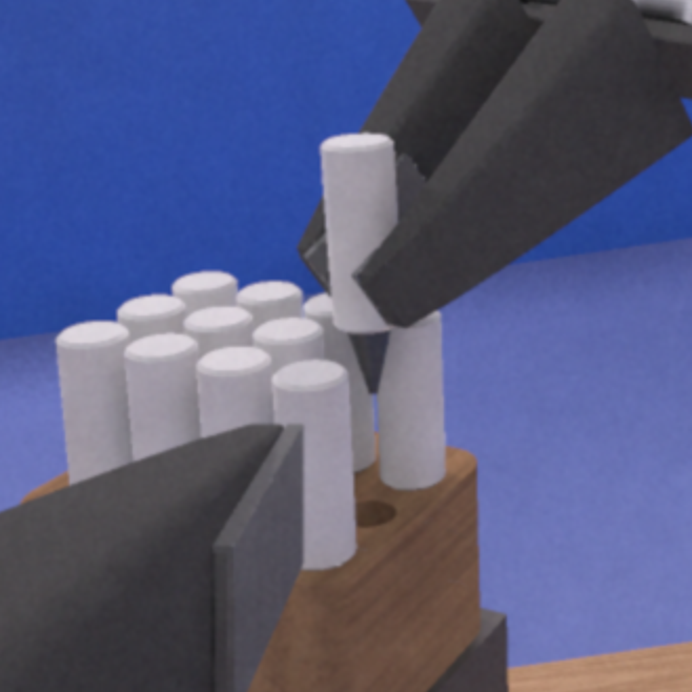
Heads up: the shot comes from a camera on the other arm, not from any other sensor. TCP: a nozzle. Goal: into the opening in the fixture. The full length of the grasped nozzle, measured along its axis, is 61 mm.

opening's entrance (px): (368, 513)
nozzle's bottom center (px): (373, 393)
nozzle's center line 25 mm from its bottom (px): (366, 291)
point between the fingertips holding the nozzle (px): (346, 291)
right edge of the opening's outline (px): (396, 511)
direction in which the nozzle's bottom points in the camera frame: [0.03, 0.98, 0.20]
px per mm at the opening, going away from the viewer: 2.0
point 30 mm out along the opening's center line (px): (363, 396)
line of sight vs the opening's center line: 62°
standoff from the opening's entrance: 2.9 cm
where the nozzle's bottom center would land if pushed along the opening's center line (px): (378, 506)
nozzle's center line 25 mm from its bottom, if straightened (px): (369, 292)
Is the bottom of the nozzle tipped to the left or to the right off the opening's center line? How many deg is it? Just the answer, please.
1° right
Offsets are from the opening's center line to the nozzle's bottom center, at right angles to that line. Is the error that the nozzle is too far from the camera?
Yes
